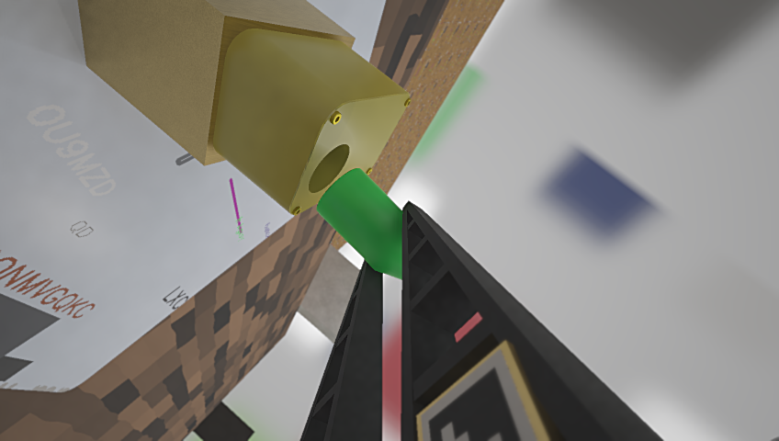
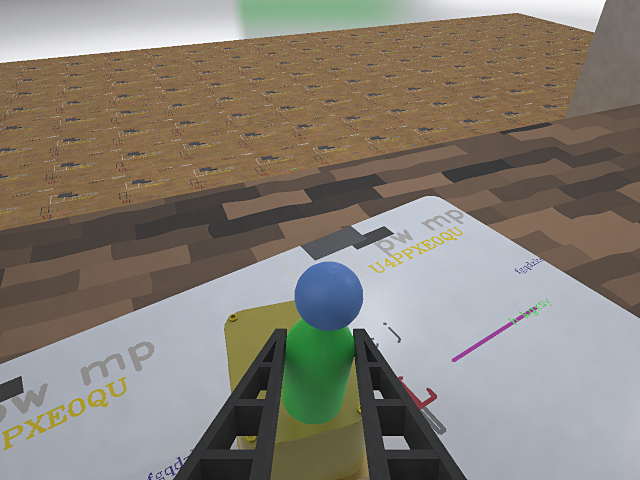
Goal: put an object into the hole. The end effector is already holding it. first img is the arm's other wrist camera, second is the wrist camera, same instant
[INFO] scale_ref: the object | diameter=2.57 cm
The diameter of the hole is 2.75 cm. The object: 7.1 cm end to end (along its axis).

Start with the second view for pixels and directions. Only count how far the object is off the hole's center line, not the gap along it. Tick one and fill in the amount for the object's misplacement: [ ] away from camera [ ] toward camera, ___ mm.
Toward camera, 11 mm

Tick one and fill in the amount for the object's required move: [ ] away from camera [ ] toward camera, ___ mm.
Away from camera, 11 mm

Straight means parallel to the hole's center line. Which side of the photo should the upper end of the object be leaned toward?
The left.

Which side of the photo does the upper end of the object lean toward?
The right.
